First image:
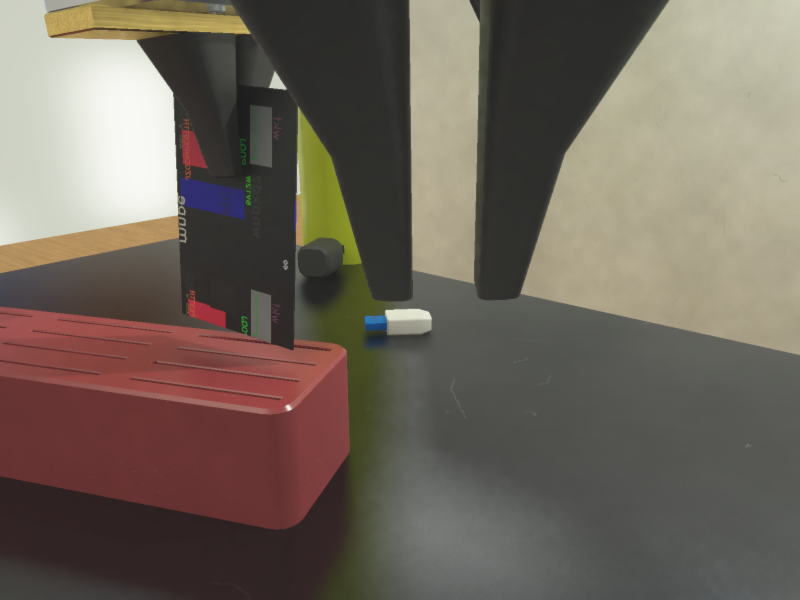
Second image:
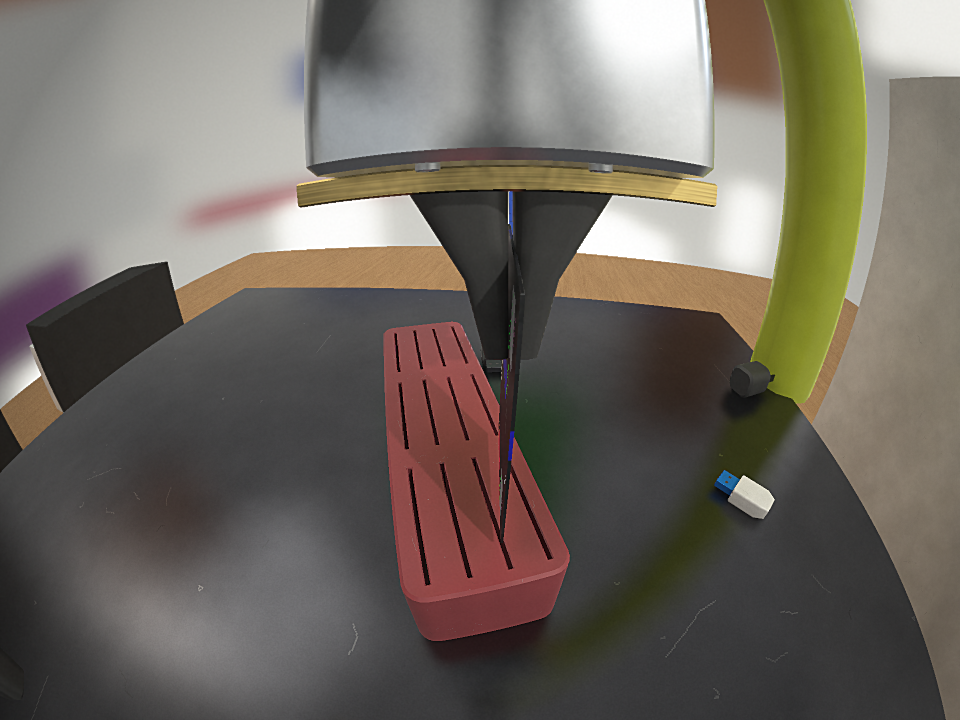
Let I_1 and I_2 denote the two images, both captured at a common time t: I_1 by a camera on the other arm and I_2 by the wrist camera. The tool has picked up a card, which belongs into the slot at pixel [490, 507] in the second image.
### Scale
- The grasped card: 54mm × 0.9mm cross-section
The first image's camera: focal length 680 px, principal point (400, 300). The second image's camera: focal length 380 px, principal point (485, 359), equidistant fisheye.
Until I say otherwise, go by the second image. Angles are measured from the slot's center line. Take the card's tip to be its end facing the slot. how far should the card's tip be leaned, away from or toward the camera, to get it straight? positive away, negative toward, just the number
-4°
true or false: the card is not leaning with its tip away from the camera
false
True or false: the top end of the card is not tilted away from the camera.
True
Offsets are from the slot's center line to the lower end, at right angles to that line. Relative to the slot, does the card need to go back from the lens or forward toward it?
Forward toward the lens, 7.5 mm.
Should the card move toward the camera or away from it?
toward
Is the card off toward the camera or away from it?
away
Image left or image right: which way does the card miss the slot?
Image right
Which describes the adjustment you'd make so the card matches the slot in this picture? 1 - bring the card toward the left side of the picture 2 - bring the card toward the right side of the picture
1
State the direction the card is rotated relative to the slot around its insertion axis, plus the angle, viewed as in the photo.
clockwise, 15°
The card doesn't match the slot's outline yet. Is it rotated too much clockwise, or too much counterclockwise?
It's rotated too much clockwise.
